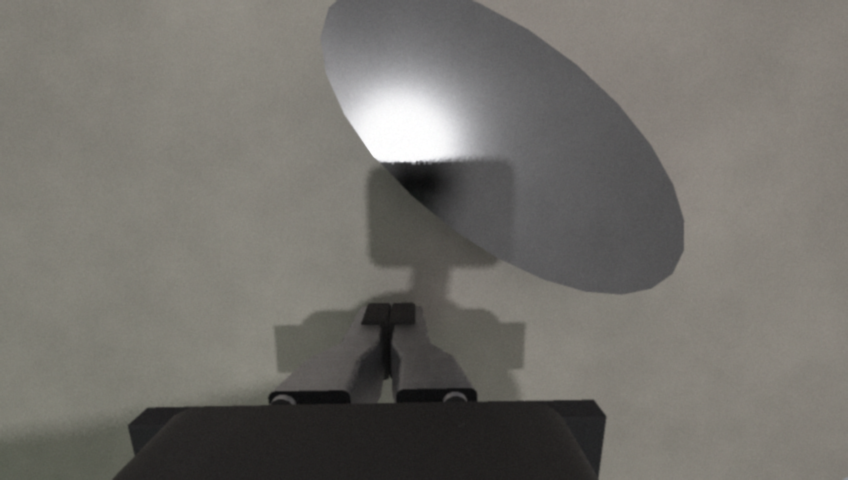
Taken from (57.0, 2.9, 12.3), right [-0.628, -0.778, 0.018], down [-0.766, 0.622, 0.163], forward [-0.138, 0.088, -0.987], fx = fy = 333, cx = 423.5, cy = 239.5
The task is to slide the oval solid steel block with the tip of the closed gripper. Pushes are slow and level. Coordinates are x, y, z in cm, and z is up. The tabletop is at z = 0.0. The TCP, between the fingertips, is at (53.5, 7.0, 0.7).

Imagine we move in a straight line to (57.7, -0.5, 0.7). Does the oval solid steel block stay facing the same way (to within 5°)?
No.
